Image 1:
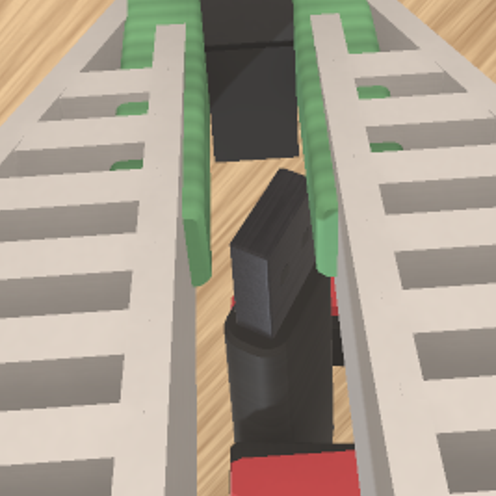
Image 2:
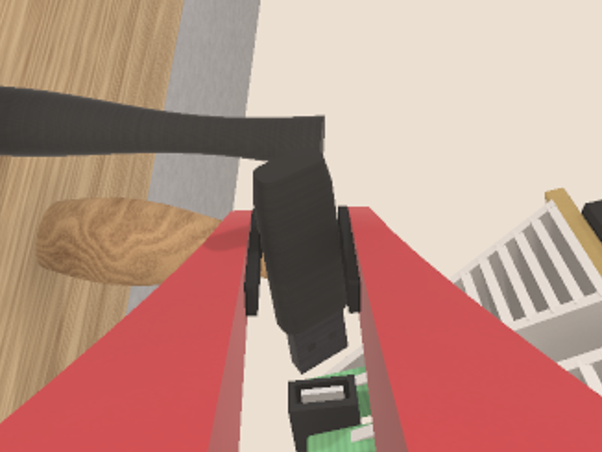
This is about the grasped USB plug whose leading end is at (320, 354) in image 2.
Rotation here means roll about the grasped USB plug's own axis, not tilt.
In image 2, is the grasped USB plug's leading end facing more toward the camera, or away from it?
Away

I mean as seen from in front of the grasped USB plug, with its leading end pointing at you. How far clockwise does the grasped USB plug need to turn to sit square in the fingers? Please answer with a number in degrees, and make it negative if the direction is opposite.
-29.3

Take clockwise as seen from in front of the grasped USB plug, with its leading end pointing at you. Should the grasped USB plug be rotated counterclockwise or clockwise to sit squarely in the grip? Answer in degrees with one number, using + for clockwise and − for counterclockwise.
-29.3

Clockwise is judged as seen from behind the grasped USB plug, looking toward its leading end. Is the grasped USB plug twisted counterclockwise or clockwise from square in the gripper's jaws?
Counterclockwise
